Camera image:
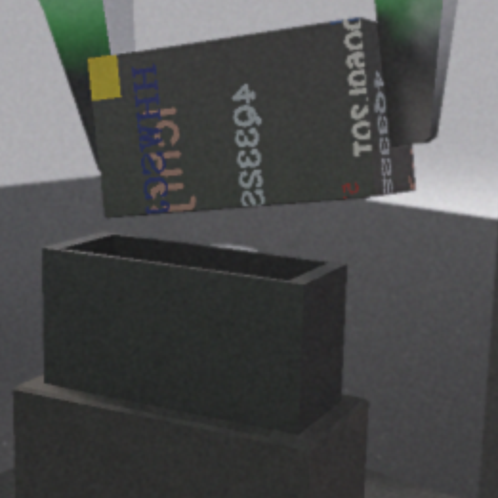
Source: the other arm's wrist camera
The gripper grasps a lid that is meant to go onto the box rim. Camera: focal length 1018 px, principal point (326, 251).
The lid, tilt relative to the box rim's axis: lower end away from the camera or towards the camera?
Towards
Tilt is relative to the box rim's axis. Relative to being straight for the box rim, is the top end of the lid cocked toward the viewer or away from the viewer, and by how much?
Away from the viewer, 8.1°
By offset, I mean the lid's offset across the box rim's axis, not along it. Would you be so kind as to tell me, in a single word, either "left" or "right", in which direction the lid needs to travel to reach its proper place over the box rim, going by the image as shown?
left
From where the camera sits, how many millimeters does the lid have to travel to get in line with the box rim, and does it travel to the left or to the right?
11.3 mm, to the left
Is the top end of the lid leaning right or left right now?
Left
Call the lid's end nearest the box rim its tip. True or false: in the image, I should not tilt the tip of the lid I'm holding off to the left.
False
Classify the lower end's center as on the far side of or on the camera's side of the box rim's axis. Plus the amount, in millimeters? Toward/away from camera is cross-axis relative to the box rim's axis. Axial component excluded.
10.7 mm to the far side
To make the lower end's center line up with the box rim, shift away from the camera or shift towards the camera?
Towards
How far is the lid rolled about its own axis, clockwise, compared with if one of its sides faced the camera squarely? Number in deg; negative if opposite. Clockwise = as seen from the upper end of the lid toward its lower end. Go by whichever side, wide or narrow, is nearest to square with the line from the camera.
27.3
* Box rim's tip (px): (193, 255)
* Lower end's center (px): (259, 204)
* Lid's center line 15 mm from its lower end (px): (251, 120)
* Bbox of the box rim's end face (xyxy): [41, 231, 347, 284]
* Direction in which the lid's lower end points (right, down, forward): [0.09, 0.99, 0.07]
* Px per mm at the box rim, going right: 6.0
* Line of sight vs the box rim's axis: 77.9°
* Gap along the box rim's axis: 7.2 mm
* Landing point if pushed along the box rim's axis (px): (258, 244)
